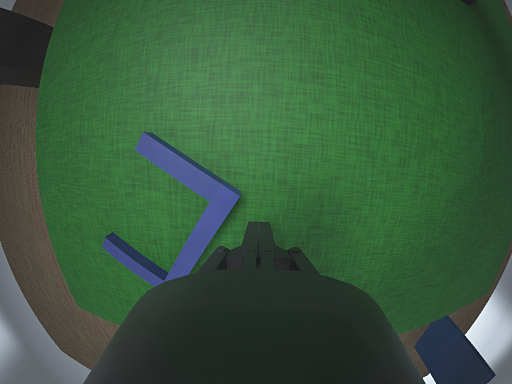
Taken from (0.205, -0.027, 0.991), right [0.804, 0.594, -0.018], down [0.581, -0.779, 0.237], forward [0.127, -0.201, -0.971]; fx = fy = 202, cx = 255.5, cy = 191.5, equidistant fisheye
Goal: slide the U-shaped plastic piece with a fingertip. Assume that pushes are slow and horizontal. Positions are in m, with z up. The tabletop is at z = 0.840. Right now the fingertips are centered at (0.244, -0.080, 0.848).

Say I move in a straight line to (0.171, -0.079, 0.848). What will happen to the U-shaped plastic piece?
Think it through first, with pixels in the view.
The push goes from (258, 230) to (181, 174).
In the view, it goes mostly left.
The center of mass is at (170, 233).
The push's line passes above the center of mass.
Pushing left, above the center of mass, turns it counterclockwise.
Answer: It slides, and turns counterclockwise by about 30° (seen from above).
